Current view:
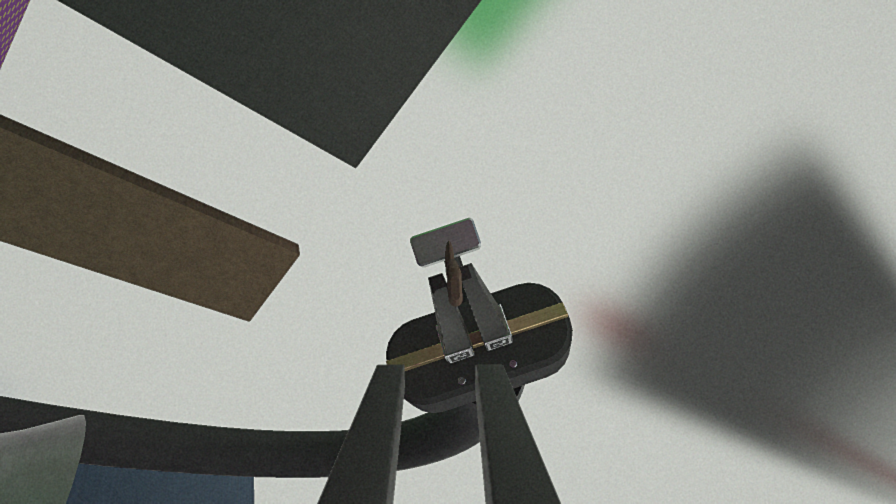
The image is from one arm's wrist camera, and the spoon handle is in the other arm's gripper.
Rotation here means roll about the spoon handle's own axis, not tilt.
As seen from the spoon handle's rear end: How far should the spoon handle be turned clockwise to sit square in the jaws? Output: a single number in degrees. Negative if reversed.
16

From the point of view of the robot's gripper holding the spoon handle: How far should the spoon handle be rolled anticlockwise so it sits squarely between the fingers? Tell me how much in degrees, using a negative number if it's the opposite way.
-16
